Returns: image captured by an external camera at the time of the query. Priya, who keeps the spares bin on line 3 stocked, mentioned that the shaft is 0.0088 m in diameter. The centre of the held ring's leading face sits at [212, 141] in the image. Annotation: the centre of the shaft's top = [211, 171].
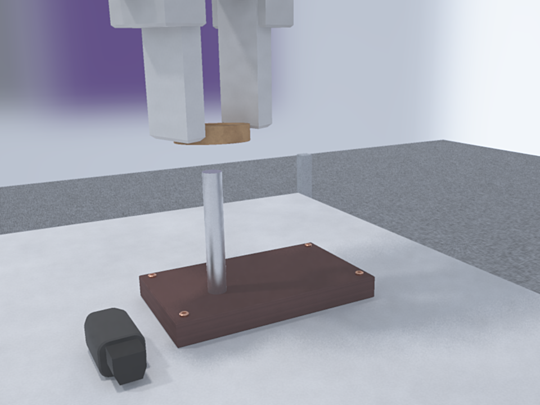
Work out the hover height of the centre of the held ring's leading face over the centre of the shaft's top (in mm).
13.4

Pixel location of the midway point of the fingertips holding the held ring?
[214, 132]

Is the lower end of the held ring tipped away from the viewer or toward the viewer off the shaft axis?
Toward

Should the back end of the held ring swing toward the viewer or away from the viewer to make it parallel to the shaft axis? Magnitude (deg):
4° toward

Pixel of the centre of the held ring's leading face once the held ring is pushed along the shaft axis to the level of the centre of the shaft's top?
[213, 171]

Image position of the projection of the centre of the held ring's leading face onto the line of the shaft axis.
[210, 141]

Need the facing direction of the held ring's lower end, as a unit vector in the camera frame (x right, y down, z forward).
[0.03, 0.98, 0.19]

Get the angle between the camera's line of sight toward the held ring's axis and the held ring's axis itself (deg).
86

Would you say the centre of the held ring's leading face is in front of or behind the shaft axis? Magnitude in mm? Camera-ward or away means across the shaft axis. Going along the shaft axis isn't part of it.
Hard to tell from this view: somewhere between 8.0 mm in front and 2.0 mm behind. I'd look again from closer, or from another side.

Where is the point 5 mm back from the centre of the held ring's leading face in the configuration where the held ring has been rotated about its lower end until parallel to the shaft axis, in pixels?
[211, 130]
